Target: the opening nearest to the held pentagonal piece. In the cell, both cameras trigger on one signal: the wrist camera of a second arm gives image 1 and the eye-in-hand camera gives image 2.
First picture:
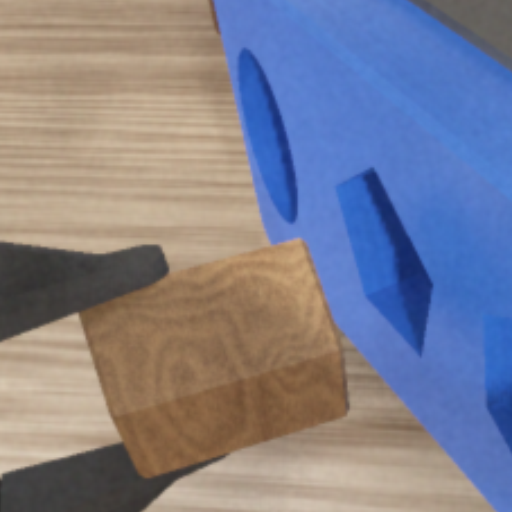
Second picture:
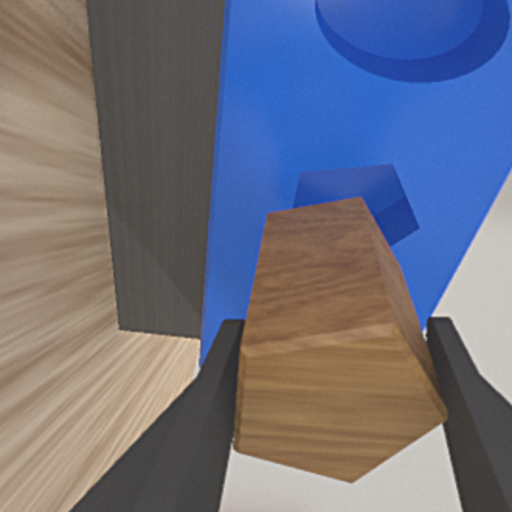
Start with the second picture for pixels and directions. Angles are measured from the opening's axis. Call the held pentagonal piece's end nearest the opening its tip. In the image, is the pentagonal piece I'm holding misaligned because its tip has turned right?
No
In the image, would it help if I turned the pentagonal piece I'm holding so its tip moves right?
Yes
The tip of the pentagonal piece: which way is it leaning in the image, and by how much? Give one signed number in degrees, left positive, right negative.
2°
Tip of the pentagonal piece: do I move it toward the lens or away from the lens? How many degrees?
Toward the lens, 10°
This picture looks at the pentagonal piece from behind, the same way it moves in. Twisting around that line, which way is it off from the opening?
Counterclockwise.
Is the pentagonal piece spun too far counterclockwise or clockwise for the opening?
Counterclockwise
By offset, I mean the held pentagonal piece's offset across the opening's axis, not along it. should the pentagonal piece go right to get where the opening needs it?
yes
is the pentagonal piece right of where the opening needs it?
no
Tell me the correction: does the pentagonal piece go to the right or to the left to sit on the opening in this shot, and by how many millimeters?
To the right, 8 millimeters
